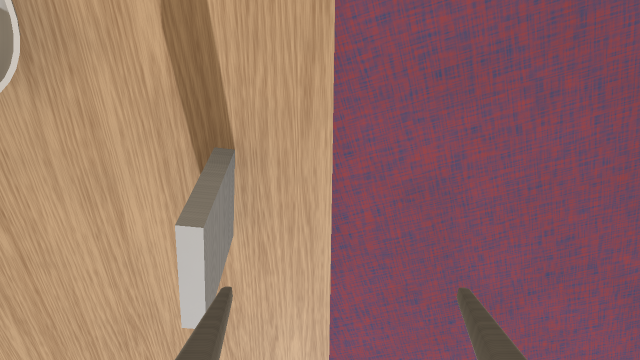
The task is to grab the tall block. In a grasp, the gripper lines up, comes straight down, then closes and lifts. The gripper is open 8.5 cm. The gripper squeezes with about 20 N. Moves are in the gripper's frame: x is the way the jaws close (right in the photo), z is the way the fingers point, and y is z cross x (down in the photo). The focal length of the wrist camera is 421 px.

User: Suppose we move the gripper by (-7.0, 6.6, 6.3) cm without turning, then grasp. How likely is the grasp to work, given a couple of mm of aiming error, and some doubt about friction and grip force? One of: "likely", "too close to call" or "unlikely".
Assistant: likely
